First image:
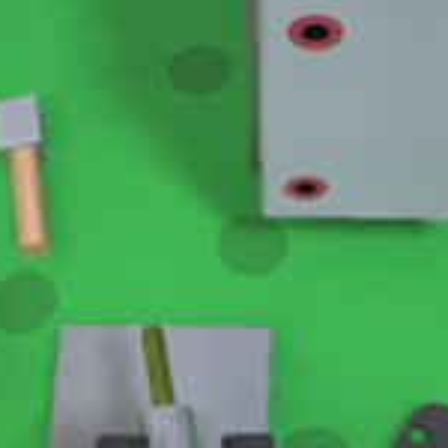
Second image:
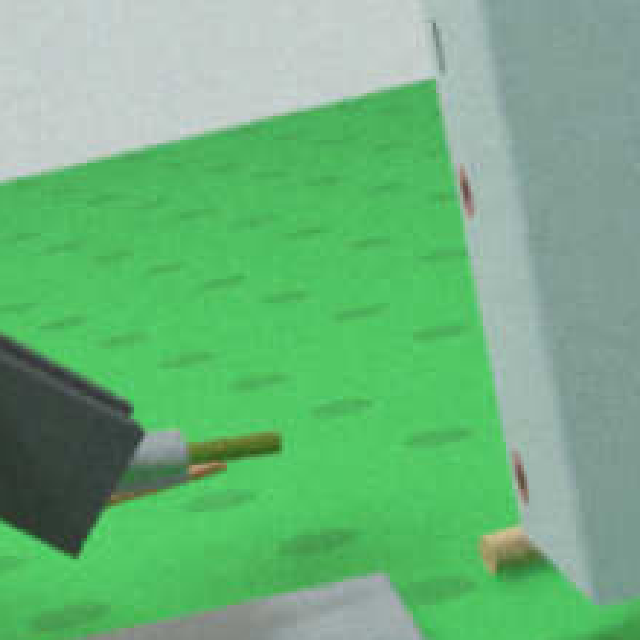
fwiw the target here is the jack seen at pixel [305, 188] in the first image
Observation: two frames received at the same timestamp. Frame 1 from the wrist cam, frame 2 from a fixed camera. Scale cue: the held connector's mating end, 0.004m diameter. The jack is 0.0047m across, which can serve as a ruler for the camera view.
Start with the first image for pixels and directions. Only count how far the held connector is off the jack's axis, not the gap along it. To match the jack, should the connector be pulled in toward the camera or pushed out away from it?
Pushed out
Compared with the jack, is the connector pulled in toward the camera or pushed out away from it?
Pulled in
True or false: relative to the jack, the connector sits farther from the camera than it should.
False
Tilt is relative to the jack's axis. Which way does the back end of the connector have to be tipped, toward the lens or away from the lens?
Away from the lens
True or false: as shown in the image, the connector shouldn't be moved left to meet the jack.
True
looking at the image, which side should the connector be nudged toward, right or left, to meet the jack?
right
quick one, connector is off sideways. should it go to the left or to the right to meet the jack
to the right
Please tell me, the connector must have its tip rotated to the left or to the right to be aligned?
To the right.
